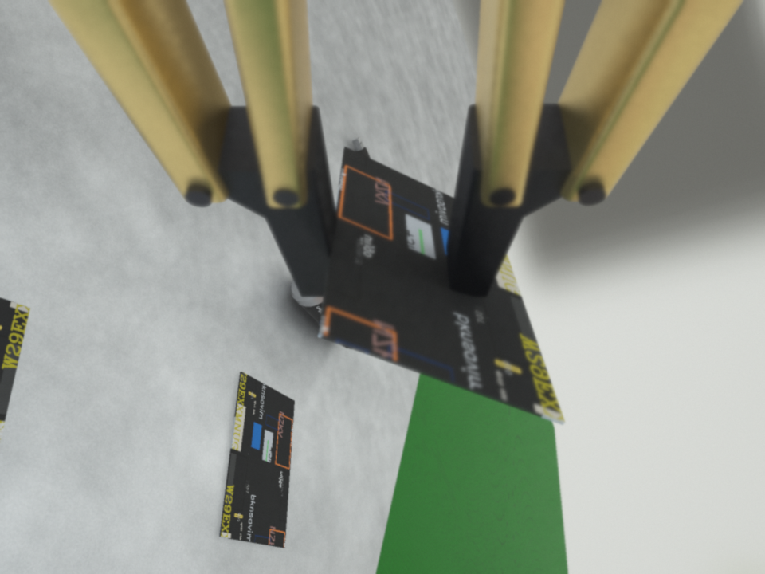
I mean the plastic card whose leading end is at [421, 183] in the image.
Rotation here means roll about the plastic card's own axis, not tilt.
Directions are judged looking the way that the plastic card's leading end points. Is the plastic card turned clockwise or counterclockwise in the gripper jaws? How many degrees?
27 degrees clockwise

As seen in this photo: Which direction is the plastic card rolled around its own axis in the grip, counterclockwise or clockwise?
Clockwise

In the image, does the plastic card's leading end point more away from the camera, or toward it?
Away
